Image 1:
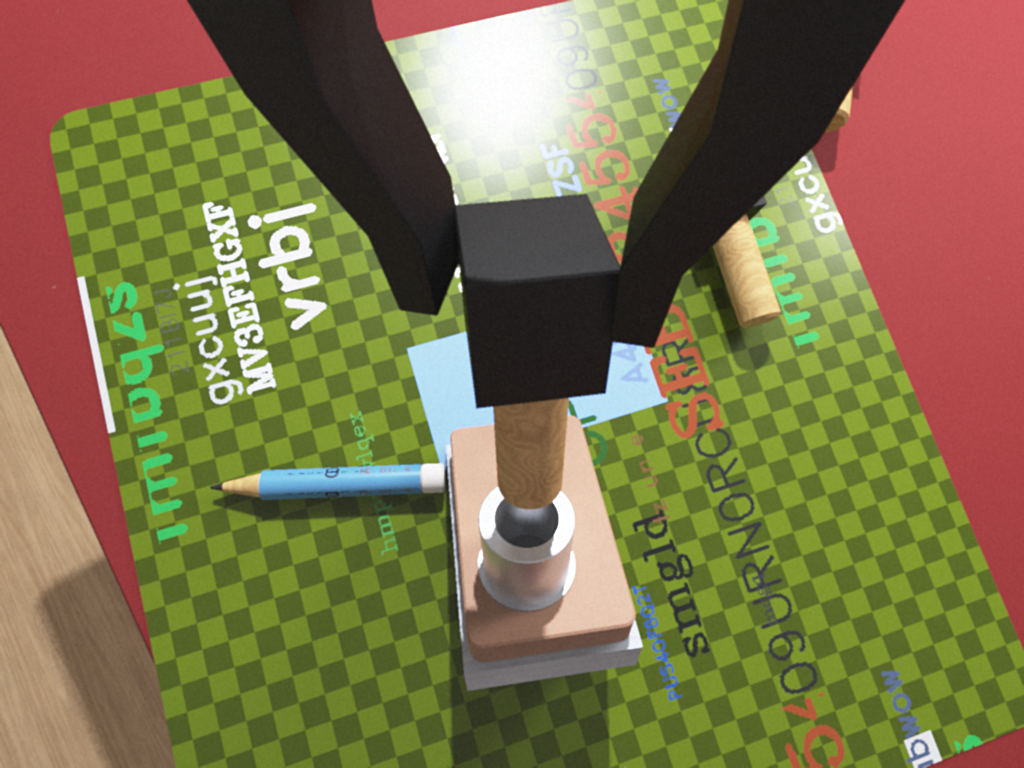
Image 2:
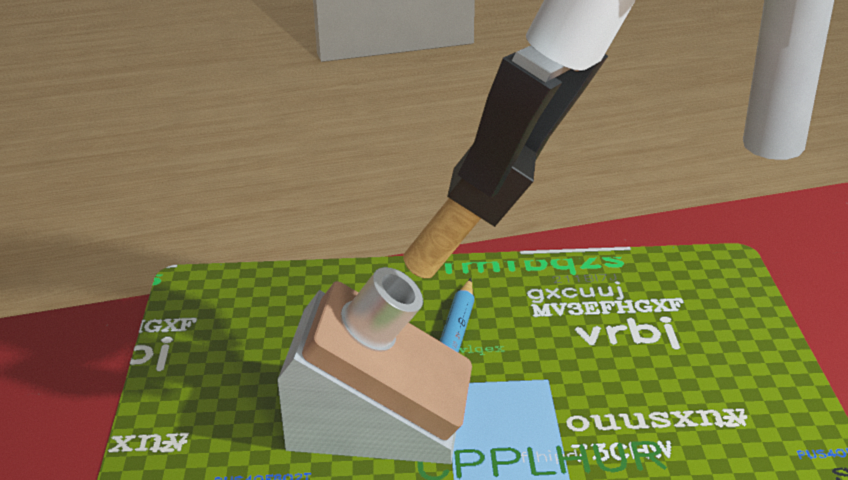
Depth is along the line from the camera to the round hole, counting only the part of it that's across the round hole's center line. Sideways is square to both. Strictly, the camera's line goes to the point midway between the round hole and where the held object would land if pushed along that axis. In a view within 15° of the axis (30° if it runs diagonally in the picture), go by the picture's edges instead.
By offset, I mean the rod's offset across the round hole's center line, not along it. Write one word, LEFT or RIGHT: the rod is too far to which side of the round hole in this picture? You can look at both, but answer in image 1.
RIGHT
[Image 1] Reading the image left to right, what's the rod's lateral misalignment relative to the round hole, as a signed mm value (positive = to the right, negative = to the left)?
+0.9 mm
